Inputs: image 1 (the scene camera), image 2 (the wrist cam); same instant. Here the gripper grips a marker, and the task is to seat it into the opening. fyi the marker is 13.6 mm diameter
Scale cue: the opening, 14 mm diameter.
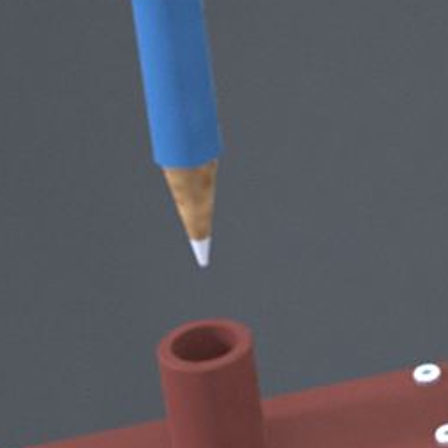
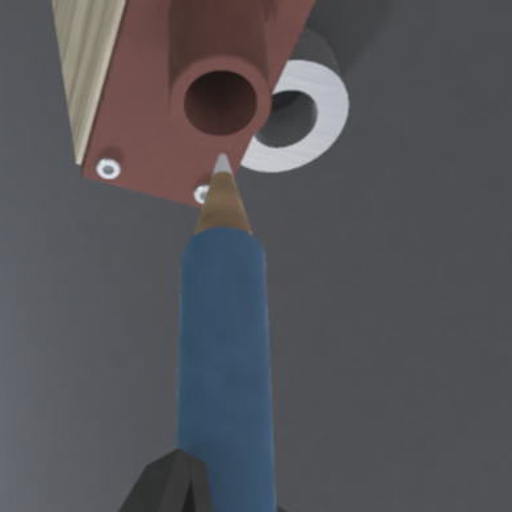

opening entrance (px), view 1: (204, 343)
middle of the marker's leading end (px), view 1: (203, 263)
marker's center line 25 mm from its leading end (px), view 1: (188, 155)
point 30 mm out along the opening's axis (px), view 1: (185, 219)
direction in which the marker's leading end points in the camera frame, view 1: [0.05, 0.92, 0.40]
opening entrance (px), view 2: (220, 104)
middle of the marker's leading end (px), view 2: (222, 157)
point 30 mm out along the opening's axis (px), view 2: (227, 217)
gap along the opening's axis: 18.0 mm
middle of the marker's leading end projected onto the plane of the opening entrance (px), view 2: (218, 91)
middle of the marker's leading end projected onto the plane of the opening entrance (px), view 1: (215, 337)

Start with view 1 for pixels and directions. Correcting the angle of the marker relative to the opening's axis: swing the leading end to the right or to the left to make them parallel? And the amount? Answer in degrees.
1° right

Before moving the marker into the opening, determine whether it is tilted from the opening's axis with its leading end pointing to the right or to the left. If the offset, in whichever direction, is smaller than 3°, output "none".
none

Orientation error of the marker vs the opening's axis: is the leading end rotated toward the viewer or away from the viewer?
toward

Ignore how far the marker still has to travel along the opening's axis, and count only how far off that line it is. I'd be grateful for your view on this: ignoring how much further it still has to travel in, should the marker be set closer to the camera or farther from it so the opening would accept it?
closer

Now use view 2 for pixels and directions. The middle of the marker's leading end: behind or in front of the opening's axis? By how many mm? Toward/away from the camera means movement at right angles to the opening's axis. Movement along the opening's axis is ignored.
2.7 mm in front

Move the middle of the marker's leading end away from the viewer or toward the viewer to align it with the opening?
away

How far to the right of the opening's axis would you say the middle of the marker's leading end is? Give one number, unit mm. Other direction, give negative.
-0.3
